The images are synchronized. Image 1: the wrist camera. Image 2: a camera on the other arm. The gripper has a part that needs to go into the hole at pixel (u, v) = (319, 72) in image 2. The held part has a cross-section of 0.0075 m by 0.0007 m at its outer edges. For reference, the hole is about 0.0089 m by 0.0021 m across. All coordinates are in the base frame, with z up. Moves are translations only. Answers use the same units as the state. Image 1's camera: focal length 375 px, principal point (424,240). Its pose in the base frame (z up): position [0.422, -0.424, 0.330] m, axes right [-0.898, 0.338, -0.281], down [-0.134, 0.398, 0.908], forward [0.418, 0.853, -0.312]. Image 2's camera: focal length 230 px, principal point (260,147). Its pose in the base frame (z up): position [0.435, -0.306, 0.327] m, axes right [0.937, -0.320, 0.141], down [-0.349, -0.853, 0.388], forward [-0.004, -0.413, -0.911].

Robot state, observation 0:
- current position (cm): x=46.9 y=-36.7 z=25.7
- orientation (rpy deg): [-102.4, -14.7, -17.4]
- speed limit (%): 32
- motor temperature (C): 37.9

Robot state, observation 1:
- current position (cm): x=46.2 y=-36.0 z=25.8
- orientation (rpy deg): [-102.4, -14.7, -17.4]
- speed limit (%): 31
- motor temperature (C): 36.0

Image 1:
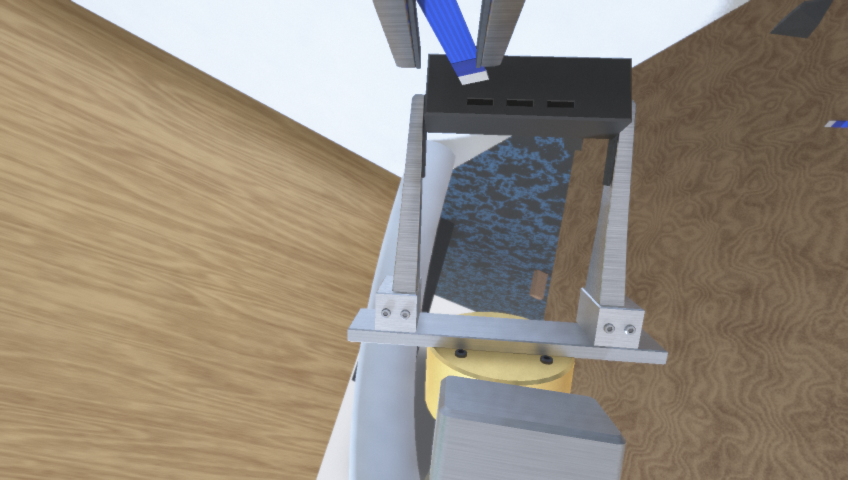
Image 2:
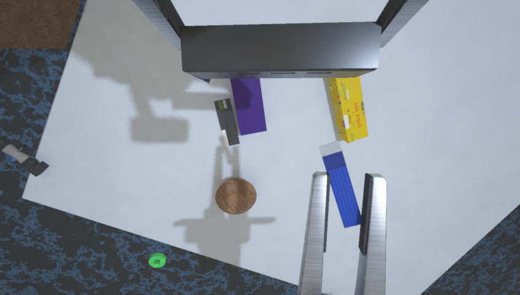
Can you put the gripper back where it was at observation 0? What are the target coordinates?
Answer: x=46.9 y=-36.7 z=25.7

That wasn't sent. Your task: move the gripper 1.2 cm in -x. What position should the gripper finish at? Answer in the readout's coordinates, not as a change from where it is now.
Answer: x=45.0 y=-36.0 z=25.8
